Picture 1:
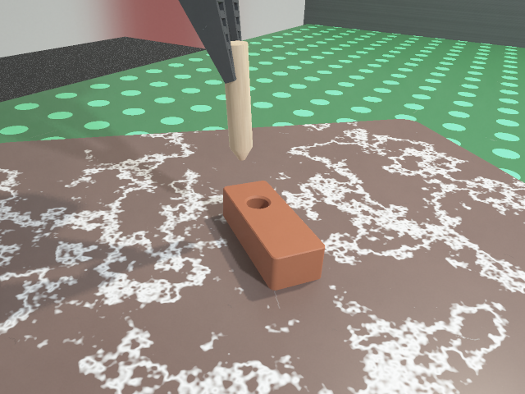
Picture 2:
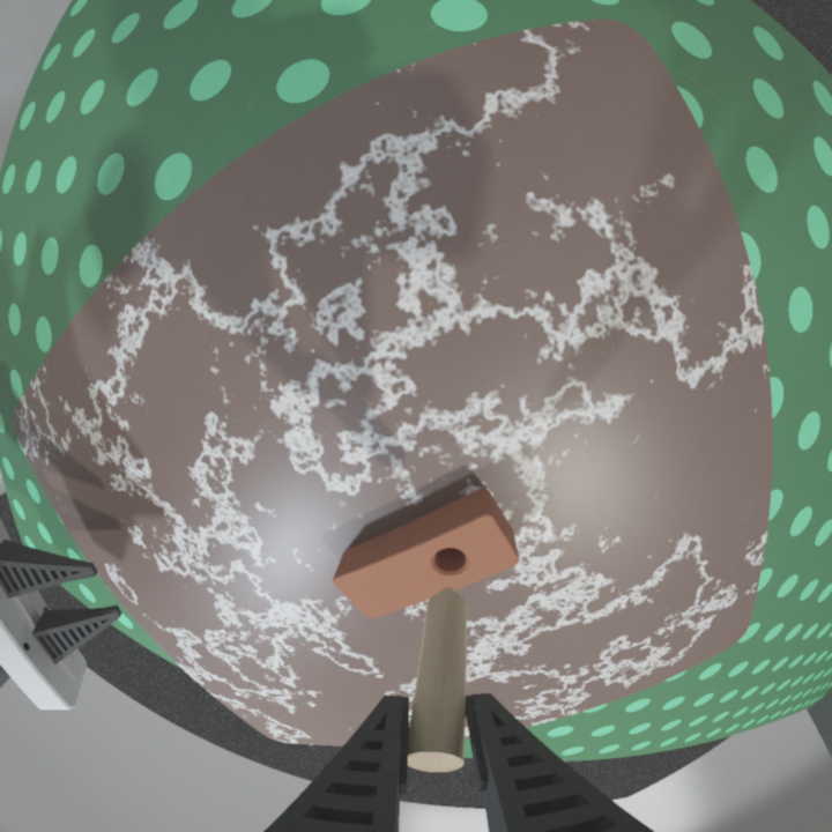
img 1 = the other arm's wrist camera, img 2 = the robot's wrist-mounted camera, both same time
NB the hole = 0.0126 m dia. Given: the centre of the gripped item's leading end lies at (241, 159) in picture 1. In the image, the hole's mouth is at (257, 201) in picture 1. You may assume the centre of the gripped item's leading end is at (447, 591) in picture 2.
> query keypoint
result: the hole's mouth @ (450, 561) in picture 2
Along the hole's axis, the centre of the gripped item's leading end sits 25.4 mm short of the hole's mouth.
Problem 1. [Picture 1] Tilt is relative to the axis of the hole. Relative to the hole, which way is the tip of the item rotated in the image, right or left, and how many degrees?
Right, 4 degrees
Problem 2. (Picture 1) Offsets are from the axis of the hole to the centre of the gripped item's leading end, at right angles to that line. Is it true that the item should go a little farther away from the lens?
No
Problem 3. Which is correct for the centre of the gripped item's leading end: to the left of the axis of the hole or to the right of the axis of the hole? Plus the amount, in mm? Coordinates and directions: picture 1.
9 mm left
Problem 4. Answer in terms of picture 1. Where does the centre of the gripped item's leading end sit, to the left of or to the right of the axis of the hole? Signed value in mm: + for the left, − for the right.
9
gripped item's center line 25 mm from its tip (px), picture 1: (239, 113)
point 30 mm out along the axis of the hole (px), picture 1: (259, 152)
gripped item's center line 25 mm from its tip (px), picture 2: (443, 650)
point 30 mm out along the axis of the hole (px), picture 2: (448, 620)
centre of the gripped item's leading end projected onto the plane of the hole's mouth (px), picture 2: (449, 543)
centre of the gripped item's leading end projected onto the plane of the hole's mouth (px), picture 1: (241, 200)
